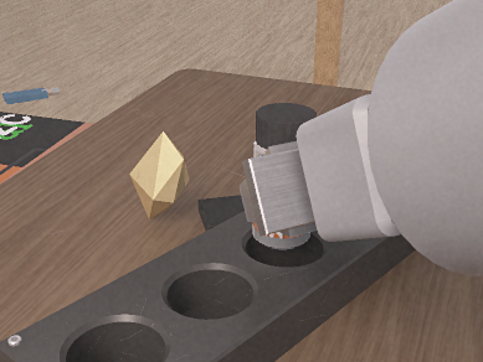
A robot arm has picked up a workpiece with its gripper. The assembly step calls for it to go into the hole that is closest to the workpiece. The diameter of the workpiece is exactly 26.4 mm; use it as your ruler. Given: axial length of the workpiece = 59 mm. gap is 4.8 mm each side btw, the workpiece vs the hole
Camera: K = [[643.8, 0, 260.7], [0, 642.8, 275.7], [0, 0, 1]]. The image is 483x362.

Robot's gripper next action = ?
It's lined up and straight, so slide it straight in.
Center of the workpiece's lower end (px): (281, 236)
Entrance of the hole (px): (284, 243)
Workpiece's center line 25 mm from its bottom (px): (283, 188)
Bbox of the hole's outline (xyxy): [246, 223, 323, 264]
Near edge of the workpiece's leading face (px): (280, 249)
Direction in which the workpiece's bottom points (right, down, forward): [-0.02, 0.83, 0.56]
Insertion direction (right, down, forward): [-0.01, 0.82, 0.57]
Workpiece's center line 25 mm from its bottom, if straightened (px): (283, 188)
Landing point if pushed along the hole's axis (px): (281, 240)
